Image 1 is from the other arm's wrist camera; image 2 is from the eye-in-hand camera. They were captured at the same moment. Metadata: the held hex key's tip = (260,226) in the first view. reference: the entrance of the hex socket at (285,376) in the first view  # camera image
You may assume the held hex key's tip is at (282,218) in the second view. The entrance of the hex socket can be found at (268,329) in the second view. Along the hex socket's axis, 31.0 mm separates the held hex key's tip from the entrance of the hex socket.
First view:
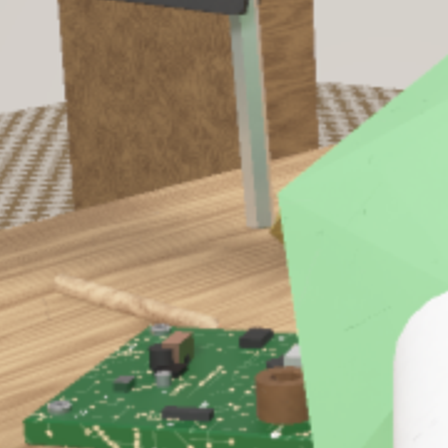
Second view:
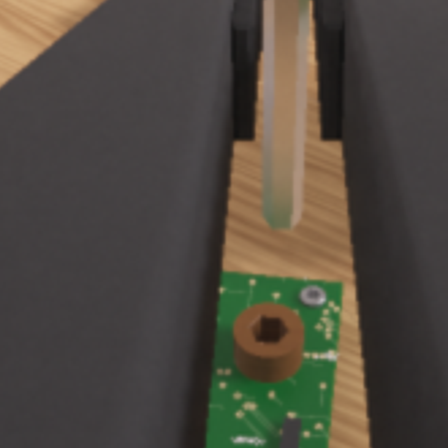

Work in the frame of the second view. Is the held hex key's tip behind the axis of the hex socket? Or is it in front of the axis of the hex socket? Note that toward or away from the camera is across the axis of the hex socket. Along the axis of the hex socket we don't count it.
In front
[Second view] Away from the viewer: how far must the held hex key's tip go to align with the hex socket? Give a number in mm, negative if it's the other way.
3
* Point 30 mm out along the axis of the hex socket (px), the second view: (270,208)
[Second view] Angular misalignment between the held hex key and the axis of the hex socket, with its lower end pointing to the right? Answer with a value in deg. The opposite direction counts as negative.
0
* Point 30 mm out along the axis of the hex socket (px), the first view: (278,229)
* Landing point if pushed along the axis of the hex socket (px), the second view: (279,343)
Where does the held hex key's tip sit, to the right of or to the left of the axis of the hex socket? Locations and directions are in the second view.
Right
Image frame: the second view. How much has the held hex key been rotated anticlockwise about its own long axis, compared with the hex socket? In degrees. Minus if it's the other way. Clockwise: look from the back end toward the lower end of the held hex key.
6
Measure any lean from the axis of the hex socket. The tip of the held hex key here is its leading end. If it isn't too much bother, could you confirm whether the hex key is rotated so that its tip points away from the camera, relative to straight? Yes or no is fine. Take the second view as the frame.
Yes
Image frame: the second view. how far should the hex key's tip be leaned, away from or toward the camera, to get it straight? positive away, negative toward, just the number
-2°
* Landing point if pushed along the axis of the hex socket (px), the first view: (268,378)
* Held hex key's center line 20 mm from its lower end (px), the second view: (284,117)
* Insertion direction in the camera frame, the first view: [0.03, 0.97, 0.23]
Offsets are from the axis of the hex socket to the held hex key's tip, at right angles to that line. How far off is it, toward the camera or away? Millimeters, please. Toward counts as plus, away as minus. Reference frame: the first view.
+1 mm
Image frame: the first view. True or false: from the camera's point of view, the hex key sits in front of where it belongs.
True
